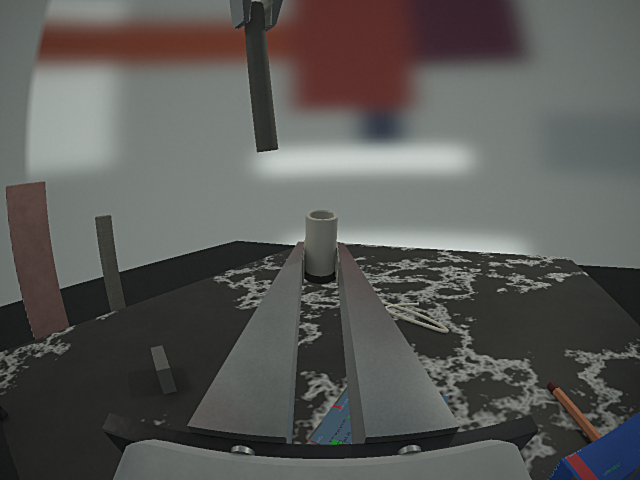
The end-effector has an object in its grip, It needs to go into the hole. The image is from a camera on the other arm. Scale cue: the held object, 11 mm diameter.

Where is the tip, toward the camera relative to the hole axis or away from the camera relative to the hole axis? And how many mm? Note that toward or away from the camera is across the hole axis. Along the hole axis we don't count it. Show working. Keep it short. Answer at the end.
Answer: Tip at (267,150), hole at (321,214)
Gap along the axis ≈ 27.8 mm
Pushed straight in, it lands at (268,203)
Its miss has a component of 11.6 px away from the camera
Scale that way ≈ 0.63 px/mm
Offset = 11.6 / 0.63 = 18.4 mm
So: away, 18.4 mm
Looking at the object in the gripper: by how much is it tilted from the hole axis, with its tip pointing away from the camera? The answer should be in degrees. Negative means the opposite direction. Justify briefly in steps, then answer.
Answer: If it were straight, the object would be seen about 82° from end-on
It's seen about 92° from end-on
Its tail end leans 92 - 82 = 10° away from the camera, so its tip points toward the camera
So: -10
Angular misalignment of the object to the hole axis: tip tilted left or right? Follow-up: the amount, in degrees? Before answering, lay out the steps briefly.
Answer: Tip at (267,150)
50 mm back along its center line: (257,57)
If it were straight, that would be at (268,52)
The difference has a component of 12.6 px left
At about 2.0 px/mm, that's 12.6 / 2.0 = 6.3 mm
Its tail end leans asin(6.3 / 50) = 7° that way, so its tip points right
So: right, 7°
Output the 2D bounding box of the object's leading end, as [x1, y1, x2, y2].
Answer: [256, 149, 278, 152]
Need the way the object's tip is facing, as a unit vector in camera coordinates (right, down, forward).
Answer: [0.11, 0.96, 0.27]
